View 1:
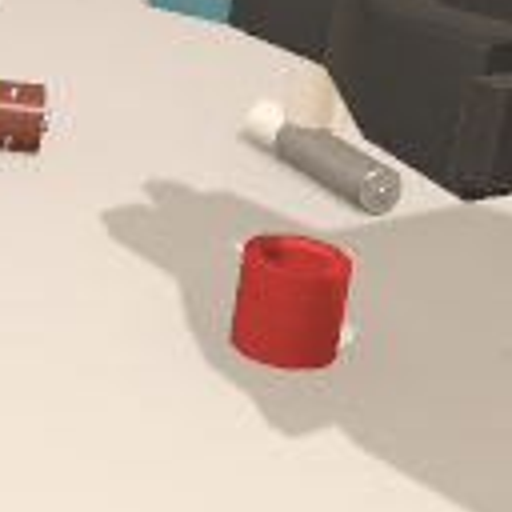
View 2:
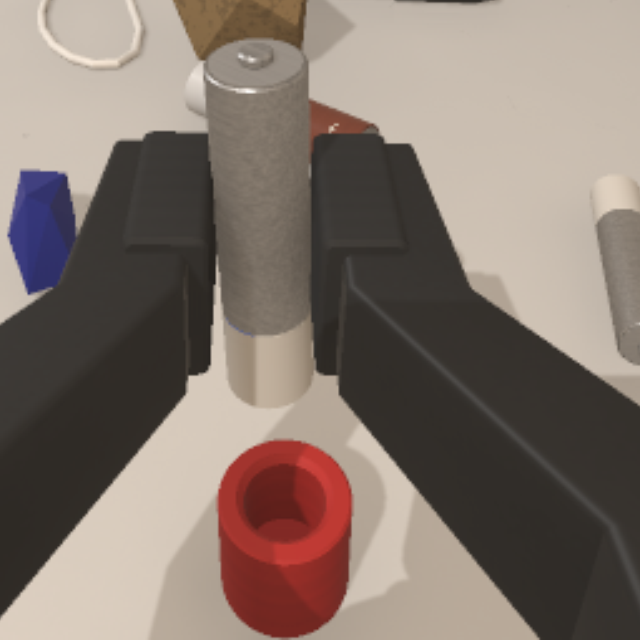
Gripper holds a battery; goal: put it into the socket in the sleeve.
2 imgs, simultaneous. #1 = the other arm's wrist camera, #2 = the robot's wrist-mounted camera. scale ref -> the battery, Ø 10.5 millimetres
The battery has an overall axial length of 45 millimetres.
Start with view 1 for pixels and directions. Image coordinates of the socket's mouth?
x=298, y=253

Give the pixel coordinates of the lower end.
x=313, y=121

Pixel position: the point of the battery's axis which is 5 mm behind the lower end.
x=318, y=92

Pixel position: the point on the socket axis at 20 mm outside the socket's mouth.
x=317, y=138

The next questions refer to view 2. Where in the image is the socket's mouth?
x=284, y=496

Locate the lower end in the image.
x=270, y=375

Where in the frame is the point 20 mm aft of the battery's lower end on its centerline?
x=264, y=248

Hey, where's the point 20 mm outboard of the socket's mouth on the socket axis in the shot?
x=285, y=391

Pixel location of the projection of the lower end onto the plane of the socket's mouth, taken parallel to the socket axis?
x=271, y=497

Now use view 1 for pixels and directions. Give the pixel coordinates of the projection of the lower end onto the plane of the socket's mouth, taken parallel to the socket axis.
x=291, y=255

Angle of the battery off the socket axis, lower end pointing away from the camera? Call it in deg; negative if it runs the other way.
1

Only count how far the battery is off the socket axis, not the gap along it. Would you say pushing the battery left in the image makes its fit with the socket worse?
Yes

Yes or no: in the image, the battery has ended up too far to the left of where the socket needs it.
Yes

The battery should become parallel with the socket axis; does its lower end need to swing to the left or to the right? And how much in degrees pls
left, 1°

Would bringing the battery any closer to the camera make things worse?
Yes

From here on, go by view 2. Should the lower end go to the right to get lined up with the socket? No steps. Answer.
yes
